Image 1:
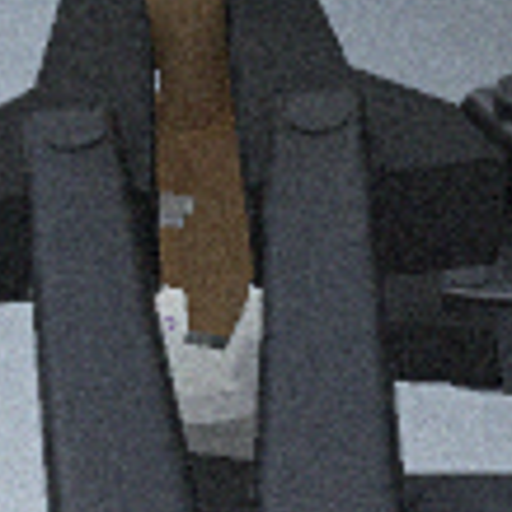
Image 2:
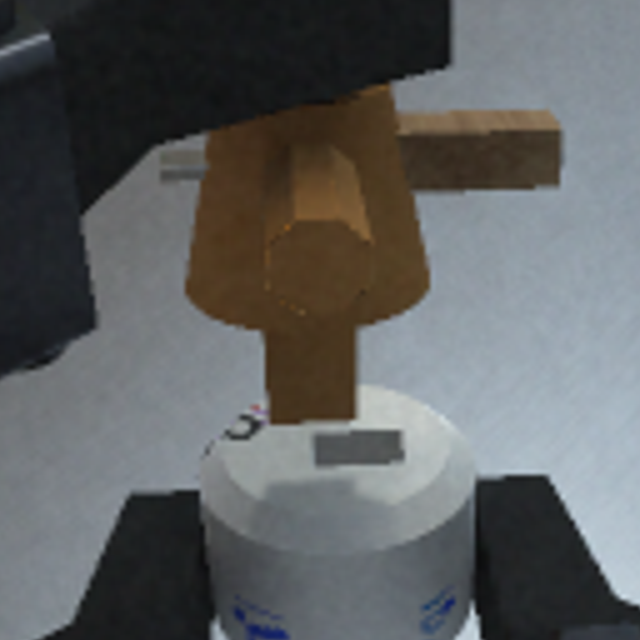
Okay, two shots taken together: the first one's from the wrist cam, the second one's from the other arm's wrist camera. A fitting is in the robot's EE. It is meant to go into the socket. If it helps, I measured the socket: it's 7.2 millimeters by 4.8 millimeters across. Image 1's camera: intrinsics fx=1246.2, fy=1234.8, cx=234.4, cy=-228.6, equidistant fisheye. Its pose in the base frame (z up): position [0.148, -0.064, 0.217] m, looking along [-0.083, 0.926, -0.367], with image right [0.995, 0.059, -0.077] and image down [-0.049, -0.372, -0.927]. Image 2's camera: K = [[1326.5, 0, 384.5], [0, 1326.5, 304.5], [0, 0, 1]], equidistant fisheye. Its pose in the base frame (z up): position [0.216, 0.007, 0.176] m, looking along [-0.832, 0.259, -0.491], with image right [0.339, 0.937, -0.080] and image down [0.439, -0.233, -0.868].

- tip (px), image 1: (220, 314)
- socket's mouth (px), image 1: (214, 325)
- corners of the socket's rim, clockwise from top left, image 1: (206, 300), (246, 308), (223, 351), (181, 342)
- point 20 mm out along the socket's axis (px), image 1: (200, 183)
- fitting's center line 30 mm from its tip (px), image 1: (193, 72)
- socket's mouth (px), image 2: (358, 447)
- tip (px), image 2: (311, 408)
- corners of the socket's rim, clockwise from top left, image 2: (312, 432), (401, 428), (405, 463), (313, 467)
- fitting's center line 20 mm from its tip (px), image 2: (304, 163)
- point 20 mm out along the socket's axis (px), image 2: (350, 221)
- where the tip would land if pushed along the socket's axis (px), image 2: (315, 466)
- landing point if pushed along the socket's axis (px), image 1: (223, 350)
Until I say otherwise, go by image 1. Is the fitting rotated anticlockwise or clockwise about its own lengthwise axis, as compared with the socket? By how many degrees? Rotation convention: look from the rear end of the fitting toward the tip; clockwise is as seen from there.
anticlockwise, 3°
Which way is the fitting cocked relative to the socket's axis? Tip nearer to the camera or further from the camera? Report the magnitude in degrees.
nearer, 2°
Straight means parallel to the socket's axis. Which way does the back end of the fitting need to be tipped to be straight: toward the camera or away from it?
The back end needs to be tipped toward the camera.
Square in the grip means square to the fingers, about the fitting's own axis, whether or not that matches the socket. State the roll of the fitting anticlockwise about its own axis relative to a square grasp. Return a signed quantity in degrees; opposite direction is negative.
-22
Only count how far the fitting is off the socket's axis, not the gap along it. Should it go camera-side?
No.
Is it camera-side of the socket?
Yes.
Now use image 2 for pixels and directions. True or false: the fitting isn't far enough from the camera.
True
